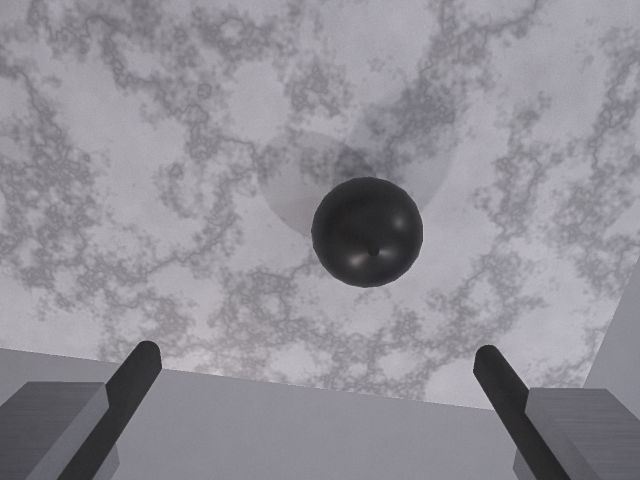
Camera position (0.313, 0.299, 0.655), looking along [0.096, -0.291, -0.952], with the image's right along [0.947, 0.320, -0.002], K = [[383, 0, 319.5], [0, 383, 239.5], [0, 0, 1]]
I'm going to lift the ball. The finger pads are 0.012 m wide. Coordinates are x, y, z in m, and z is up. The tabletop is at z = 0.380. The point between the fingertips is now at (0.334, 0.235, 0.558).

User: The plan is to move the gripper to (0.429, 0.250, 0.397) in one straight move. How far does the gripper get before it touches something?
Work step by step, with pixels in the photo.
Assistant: Path of the gripper's tip: (317, 359) to (453, 241)
Height above the table: 0.178 m to 0.017 m
After 0.128 m, a finger hits the ball at (351, 254).
Answer: About 0.128 m

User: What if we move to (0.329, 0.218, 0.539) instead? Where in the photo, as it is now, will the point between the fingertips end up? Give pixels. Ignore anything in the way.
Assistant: (291, 359)

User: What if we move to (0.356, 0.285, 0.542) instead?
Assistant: (442, 210)

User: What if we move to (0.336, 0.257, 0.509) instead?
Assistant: (341, 241)

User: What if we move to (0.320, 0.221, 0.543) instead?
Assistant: (266, 353)
